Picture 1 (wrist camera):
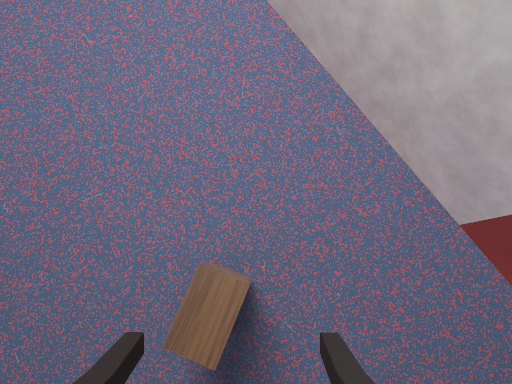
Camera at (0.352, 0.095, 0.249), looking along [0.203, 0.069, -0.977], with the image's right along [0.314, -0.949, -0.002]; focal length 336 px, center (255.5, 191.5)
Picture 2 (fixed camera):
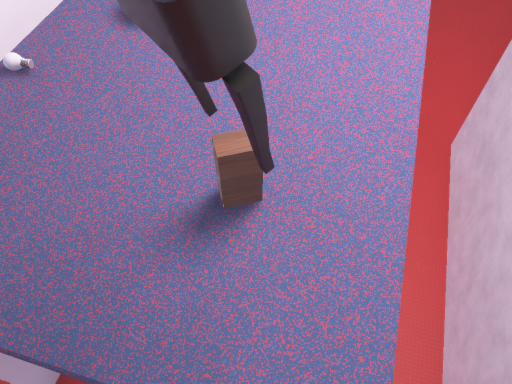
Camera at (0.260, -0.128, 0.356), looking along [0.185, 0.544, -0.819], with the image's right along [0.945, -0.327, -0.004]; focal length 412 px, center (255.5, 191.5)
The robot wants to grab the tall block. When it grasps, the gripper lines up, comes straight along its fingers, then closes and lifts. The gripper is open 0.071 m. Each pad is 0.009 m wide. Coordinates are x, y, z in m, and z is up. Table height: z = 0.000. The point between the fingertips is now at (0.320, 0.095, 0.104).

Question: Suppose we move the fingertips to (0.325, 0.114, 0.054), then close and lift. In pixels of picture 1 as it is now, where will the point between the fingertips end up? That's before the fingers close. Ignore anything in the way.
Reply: (209, 301)

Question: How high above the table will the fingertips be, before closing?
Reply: 0.054 m

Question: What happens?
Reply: It's held firmly, and lifts cleanly.
